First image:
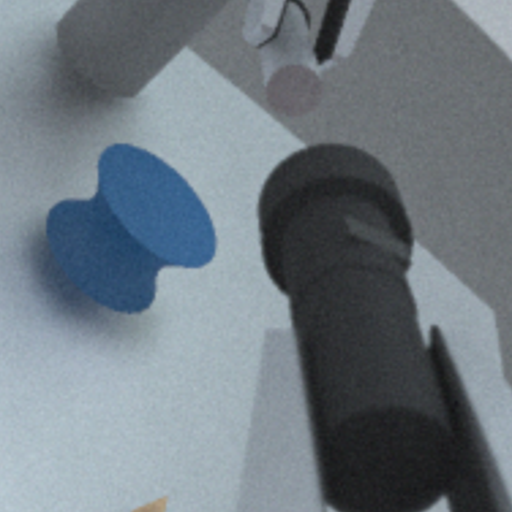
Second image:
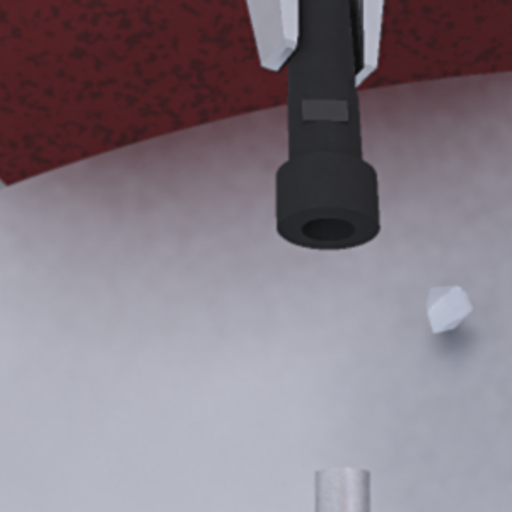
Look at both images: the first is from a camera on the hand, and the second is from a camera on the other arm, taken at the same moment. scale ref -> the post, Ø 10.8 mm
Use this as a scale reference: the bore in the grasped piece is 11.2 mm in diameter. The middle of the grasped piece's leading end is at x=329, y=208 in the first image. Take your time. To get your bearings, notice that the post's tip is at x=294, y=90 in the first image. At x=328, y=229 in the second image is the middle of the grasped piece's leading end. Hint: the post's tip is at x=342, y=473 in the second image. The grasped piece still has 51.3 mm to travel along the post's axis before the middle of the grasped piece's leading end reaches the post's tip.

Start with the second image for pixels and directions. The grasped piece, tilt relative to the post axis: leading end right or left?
Left
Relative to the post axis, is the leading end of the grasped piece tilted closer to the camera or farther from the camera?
Farther
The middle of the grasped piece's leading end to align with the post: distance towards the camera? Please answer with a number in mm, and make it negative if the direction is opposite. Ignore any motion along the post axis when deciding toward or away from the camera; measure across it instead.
-1.8
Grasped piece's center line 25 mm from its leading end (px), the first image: x=347, y=286
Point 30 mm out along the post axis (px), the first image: x=307, y=156
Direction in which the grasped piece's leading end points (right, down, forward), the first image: [0.04, -0.59, 0.81]
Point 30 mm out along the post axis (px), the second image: x=337, y=326
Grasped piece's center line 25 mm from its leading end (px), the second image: x=324, y=131
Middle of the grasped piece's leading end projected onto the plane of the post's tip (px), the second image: x=338, y=471
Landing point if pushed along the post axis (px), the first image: x=303, y=84
